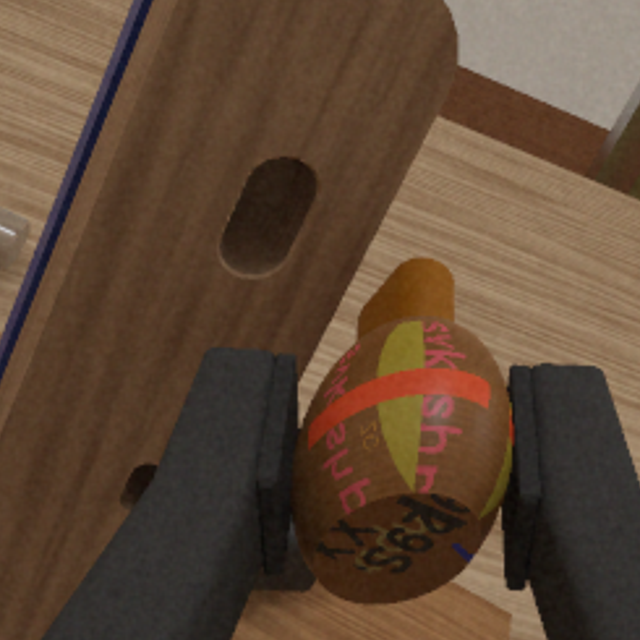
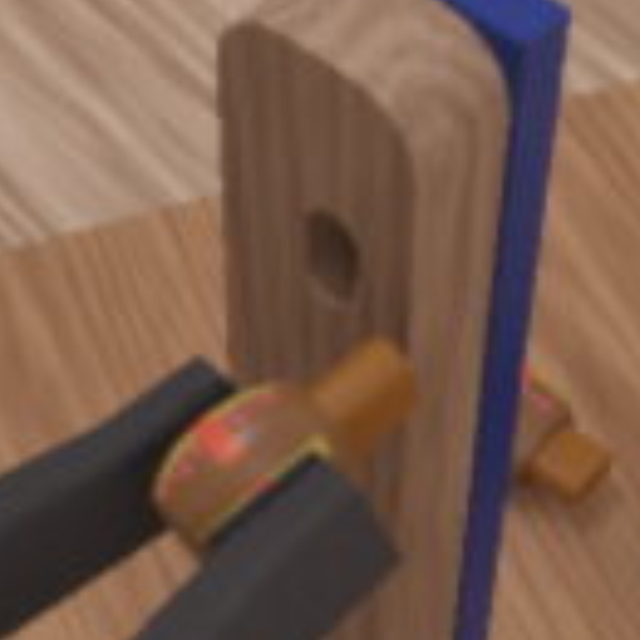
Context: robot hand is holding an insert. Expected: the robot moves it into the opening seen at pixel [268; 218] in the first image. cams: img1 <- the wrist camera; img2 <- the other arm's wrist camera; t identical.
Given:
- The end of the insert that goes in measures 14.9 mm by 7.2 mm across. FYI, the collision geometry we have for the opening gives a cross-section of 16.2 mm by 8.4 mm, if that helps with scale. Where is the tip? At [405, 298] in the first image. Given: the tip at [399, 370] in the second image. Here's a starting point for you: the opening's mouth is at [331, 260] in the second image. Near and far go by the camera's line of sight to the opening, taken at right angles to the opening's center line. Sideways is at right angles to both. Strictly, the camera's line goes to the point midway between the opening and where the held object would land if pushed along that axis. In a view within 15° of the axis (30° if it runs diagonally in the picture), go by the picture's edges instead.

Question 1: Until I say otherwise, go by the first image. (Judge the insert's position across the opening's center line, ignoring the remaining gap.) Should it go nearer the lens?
Yes

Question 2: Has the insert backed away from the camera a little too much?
Yes

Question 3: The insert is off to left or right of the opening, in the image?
Right

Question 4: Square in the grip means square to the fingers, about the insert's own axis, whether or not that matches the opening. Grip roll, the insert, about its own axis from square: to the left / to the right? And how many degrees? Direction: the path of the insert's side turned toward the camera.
right, 30°

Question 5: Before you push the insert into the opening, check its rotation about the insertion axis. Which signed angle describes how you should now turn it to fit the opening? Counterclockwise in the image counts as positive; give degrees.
+4°

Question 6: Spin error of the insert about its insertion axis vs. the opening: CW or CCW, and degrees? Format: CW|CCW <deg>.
CW 4

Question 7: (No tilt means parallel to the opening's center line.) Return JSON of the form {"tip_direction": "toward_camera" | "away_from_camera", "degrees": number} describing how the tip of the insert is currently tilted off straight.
{"tip_direction": "toward_camera", "degrees": 6}

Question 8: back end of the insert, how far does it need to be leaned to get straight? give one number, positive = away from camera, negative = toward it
-6°
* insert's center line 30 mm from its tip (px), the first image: [396, 522]
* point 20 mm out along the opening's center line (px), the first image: [294, 316]
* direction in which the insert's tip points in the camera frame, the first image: [0.06, -0.59, 0.81]
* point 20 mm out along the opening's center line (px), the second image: [220, 350]
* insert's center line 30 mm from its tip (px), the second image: [209, 527]
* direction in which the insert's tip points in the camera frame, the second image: [0.75, -0.63, 0.22]
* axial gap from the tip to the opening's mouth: 6.6 mm
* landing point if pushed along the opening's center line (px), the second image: [434, 339]
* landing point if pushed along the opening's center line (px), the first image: [392, 268]
